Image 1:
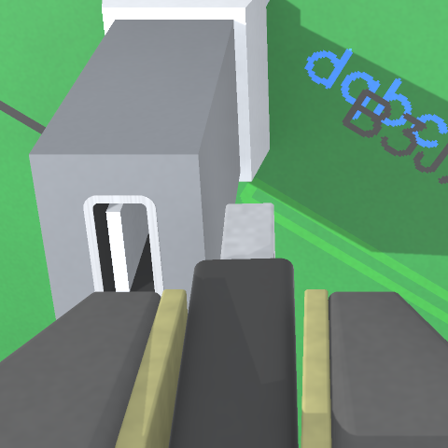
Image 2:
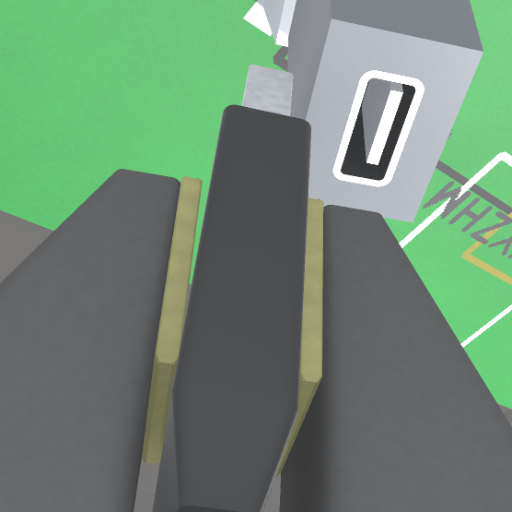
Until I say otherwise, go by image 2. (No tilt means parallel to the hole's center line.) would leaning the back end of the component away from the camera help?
yes

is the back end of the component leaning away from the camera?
no

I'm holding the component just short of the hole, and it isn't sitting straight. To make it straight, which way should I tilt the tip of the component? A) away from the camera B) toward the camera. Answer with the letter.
B

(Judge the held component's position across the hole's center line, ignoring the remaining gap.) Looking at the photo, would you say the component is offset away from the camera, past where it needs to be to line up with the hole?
No

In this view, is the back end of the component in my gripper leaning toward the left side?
Yes

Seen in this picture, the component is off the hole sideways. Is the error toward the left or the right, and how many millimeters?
Toward the left, 12.2 mm

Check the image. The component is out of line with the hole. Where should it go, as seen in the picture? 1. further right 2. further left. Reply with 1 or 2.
1
